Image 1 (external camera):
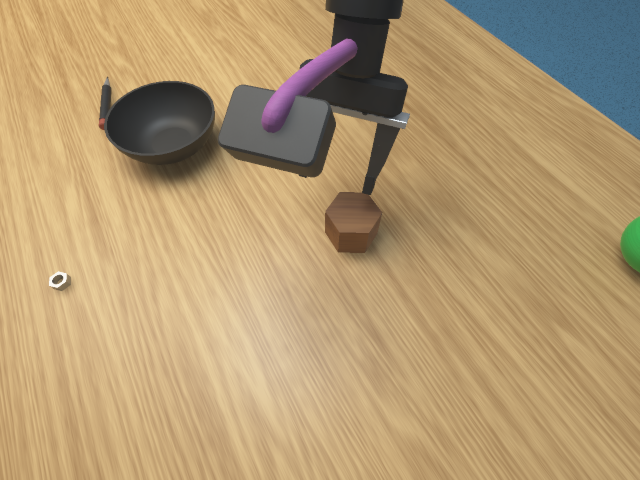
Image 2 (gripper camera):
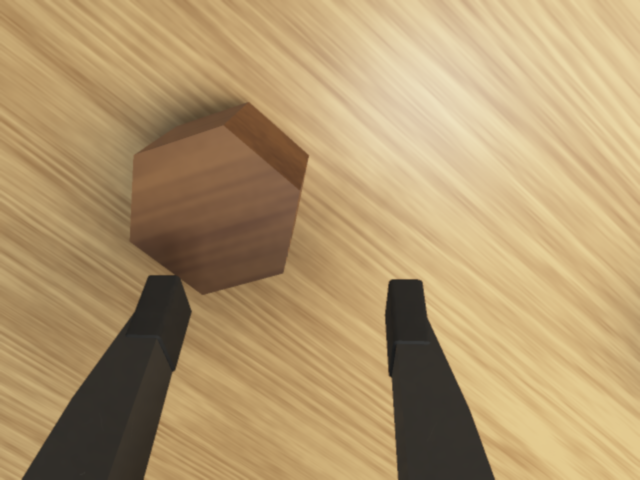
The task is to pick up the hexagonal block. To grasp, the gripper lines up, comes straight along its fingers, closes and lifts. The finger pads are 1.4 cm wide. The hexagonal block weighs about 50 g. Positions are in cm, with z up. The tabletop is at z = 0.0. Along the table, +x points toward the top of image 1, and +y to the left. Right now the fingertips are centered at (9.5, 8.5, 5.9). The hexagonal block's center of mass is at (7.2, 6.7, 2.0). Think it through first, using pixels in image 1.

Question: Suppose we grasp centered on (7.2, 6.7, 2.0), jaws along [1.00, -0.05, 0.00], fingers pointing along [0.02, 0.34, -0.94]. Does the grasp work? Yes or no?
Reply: Open fingertips: (352, 245) and (352, 201)
Their height above the table: 2.0 cm
Way in: clear.
The fingers overlap it by 2.3 cm from their tips.
Width at the pads: 4.9 cm
Once gripped, the pads press on it head-on.
Weight: about 50 g
Center of mass: (352, 222)
The pads can hold that.
Answer: Yes
